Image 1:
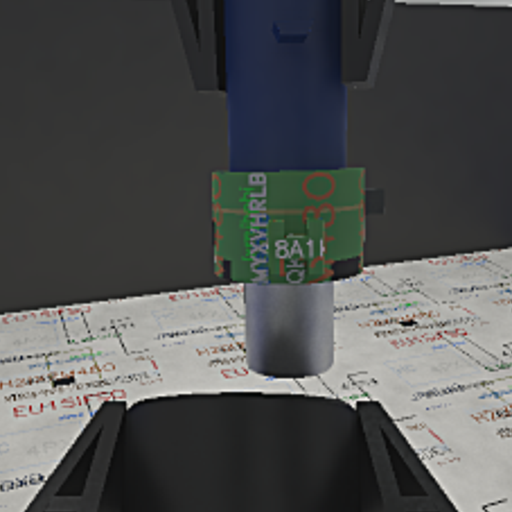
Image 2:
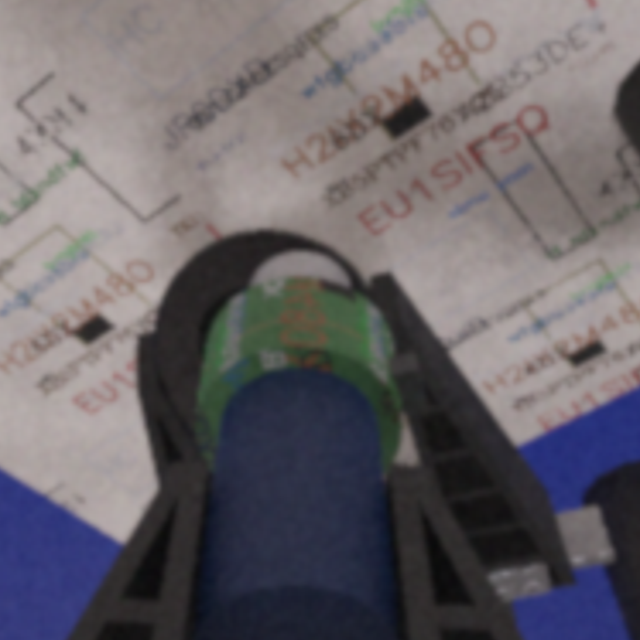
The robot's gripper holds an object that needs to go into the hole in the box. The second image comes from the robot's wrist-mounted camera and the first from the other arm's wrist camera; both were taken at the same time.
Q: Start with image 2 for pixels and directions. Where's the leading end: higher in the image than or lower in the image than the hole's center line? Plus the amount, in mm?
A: 9.0 mm higher

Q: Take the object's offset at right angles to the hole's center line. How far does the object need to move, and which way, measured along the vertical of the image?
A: 9.0 mm toward the bottom

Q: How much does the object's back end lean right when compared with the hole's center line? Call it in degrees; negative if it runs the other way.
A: 5

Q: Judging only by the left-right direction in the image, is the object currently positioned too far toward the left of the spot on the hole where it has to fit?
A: No

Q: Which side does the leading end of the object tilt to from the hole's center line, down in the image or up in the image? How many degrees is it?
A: 28° up

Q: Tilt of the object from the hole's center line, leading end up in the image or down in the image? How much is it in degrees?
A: 28° up
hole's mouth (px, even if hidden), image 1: x=227, y=408
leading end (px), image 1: x=289, y=364
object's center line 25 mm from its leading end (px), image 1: x=288, y=251
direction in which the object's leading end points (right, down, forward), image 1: [0.03, 0.97, 0.22]
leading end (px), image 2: x=300, y=295
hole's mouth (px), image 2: x=247, y=339
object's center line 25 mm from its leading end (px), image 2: x=299, y=370
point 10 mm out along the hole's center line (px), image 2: x=239, y=342
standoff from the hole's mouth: 10.2 mm
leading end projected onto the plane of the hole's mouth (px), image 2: x=306, y=294
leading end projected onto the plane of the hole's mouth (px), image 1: x=290, y=411

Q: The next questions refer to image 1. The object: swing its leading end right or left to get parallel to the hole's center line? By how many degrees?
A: 1° left
